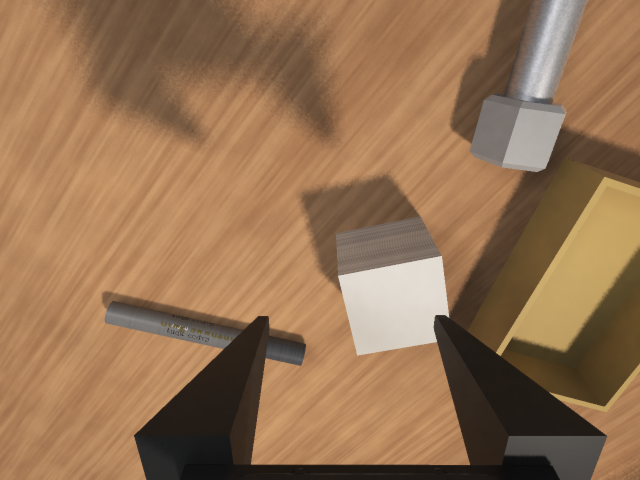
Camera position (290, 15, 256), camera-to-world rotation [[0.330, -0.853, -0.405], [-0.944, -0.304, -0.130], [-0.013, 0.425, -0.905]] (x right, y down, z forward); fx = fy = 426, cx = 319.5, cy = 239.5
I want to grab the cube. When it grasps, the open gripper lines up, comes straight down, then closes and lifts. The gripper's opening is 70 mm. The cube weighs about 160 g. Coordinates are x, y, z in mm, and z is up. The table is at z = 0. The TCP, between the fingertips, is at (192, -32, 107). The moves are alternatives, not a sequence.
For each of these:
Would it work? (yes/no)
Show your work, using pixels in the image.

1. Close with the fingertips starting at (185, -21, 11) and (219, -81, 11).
Open fingertips: (322, 233) and (434, 216)
Their height above the table: 11 mm
Way in: clear.
The fingers overlap it by 45 mm from their tips.
Width at the pads: 55 mm
Once gripped, the pads press on it head-on.
Weight: about 160 g
Center of mass: (390, 283), 38 mm horizontally from the middle of where it's gripped
The pads can hold that.
Answer: yes

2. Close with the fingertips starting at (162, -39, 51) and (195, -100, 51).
Open fingertips: (338, 307) and (462, 292)
Their height above the table: 51 mm
Way in: clear.
The fingers overlap it by 5 mm from their tips.
Width at the pads: 55 mm
Once gripped, the pads press on it head-on.
Weight: about 160 g
Center of mass: (390, 283), 3 mm horizontally from the middle of where it's gripped
The pads can hold that.
Answer: yes

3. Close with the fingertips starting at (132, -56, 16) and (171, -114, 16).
Open fingertips: (345, 319) and (449, 298)
Their height above the table: 16 mm
Way in: clear.
The fingers overlap it by 39 mm from their tips.
Width at the pads: 55 mm
Once gripped, the pads press on it head-on.
Weight: about 160 g
Center of mass: (390, 283), 28 mm horizontally from the middle of where it's gripped
The pads can hold that.
Answer: yes
